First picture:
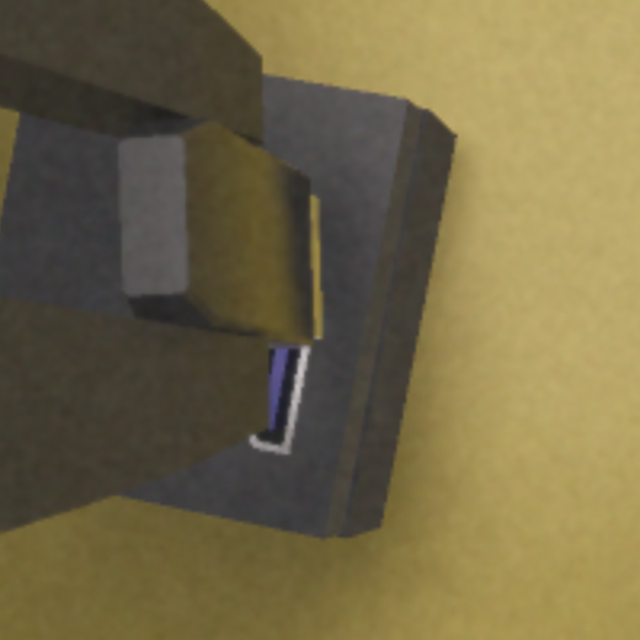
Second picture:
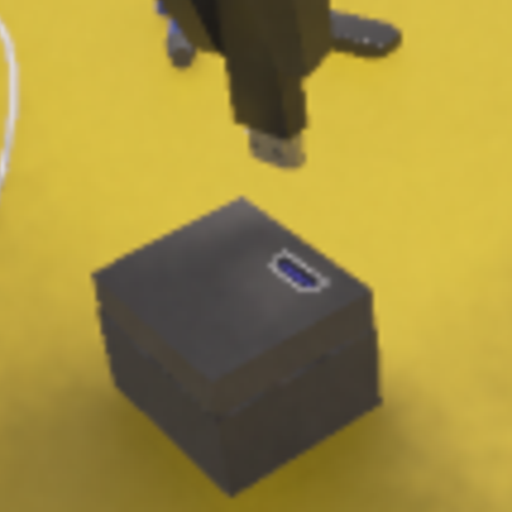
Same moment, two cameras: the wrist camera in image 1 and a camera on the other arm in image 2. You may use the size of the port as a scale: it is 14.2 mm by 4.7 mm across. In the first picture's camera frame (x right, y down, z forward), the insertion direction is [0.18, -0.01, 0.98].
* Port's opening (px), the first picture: (274, 379)
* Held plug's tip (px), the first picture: (298, 270)
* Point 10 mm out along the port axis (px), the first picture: (254, 377)
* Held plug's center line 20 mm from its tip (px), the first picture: (248, 251)
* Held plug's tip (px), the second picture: (275, 159)
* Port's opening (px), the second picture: (296, 272)
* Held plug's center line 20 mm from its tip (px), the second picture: (265, 81)
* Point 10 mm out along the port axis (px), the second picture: (292, 237)
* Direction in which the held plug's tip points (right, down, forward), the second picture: [0.04, 0.76, 0.65]
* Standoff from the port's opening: 22.2 mm
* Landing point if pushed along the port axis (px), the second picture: (283, 240)
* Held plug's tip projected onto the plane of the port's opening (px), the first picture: (340, 283)
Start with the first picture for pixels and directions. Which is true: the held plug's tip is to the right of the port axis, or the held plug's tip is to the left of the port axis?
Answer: Right
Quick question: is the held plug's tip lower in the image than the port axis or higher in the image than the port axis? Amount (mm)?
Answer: Higher, 10.5 mm
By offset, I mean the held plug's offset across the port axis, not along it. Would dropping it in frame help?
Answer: Yes
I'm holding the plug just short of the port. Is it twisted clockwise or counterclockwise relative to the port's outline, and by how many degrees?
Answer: Counterclockwise, 13 degrees.
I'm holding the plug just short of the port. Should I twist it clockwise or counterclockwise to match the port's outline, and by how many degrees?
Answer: Clockwise, 13 degrees.
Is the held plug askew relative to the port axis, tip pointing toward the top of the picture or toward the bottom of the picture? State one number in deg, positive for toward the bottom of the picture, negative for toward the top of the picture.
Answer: 1
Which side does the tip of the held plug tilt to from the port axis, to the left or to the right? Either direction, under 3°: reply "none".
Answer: none
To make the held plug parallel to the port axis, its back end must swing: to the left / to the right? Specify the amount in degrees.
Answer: Right, 1°
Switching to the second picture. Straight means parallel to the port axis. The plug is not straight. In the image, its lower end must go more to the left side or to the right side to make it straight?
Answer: left
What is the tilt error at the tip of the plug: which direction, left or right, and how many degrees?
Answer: Right, 2°
